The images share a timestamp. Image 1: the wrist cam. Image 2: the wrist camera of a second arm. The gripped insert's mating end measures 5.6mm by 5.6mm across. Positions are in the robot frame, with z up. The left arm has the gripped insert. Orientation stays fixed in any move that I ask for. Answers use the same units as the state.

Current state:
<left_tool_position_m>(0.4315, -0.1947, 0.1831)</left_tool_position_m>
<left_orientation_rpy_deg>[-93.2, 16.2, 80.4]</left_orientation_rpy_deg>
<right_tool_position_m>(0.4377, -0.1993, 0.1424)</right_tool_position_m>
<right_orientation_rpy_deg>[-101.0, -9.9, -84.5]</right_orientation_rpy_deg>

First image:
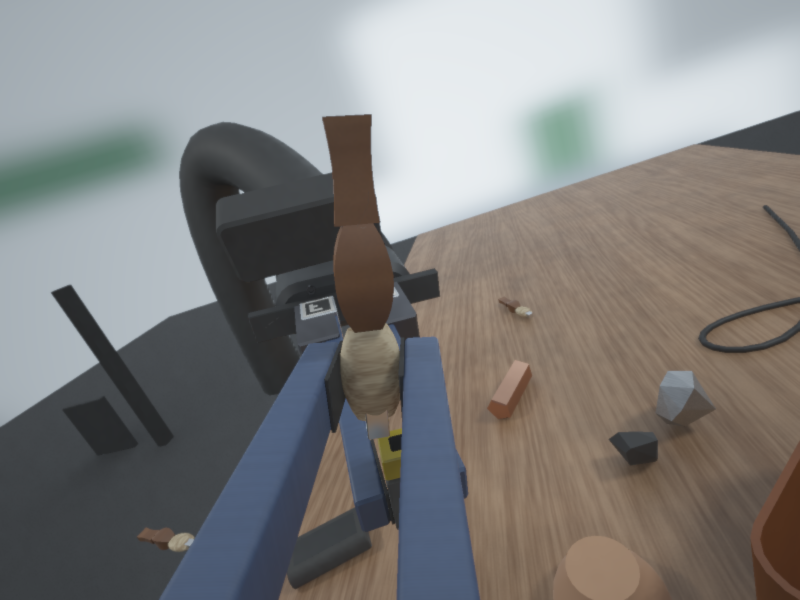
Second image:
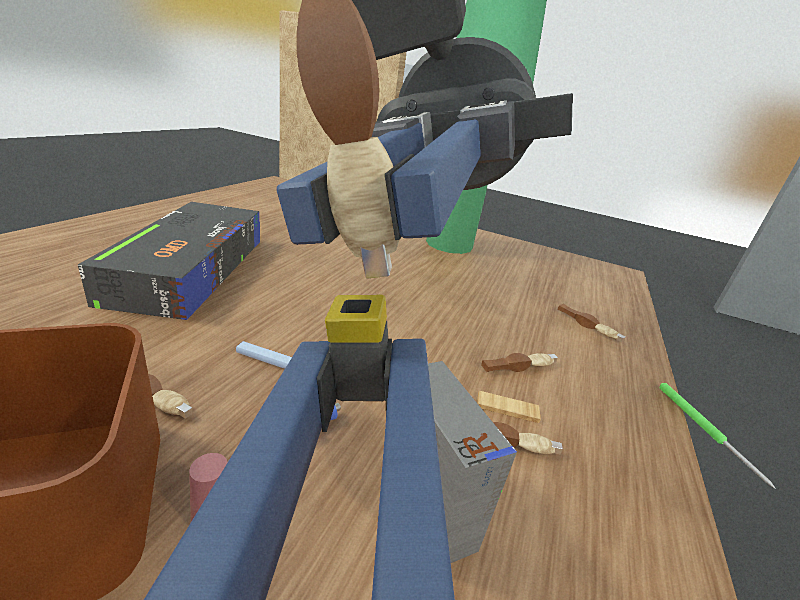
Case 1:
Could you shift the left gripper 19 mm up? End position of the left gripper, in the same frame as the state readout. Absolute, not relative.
(0.4315, -0.1947, 0.2021)
